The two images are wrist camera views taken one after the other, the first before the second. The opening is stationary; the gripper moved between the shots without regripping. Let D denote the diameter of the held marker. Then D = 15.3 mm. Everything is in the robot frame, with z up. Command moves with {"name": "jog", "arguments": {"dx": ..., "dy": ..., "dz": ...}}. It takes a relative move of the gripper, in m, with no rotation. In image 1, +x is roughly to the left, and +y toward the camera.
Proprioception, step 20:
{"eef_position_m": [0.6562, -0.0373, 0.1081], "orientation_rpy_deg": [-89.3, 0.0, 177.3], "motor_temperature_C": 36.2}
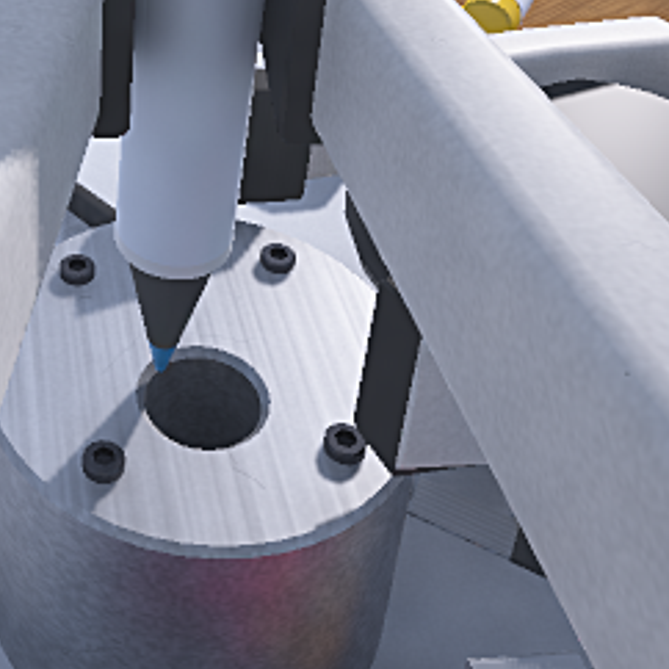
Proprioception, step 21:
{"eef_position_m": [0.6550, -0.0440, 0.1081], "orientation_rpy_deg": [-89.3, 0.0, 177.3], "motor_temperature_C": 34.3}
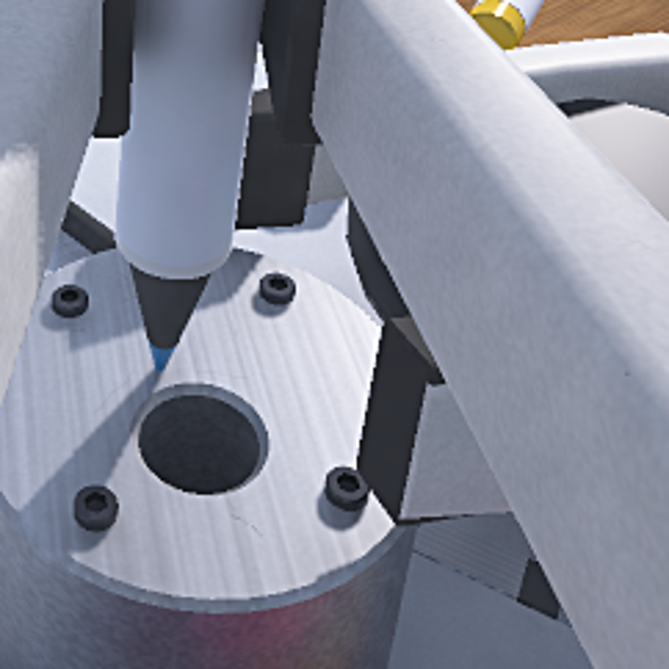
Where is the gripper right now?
[0.6550, -0.0440, 0.1081]
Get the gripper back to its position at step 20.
{"name": "jog", "arguments": {"dx": 0.0012, "dy": 0.0067, "dz": 0.0000}}
